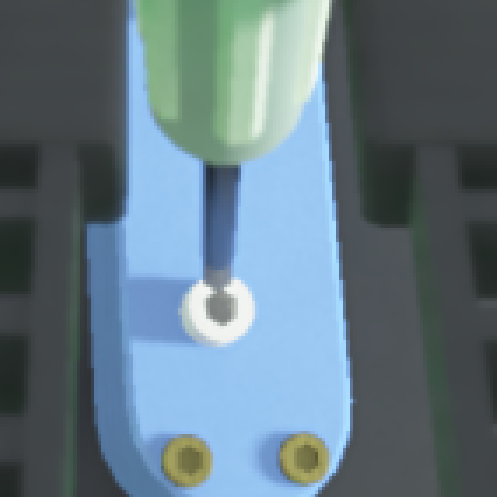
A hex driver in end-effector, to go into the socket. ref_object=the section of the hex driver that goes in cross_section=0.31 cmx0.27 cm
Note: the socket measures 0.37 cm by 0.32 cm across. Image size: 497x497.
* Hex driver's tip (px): (217, 276)
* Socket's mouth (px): (221, 307)
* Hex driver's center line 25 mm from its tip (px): (220, 211)
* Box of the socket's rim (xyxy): [205, 288, 238, 325]

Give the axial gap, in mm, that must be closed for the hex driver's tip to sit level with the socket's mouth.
Can't tell exactly from nearly end-on: probably 0 to 20 mm. A look from the side would settle it.
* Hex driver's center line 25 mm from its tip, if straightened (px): (275, 235)
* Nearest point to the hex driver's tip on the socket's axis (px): (234, 299)
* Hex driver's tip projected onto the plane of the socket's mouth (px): (205, 285)

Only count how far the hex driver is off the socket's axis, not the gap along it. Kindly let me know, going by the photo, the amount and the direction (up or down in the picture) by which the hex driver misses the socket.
Up, 2.1 mm

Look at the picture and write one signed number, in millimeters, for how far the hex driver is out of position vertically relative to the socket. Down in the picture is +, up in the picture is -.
-2.1 mm

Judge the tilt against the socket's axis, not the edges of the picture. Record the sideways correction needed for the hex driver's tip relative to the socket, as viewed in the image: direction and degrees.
Left, 11°

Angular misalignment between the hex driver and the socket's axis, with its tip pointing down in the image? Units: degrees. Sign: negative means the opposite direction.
+5
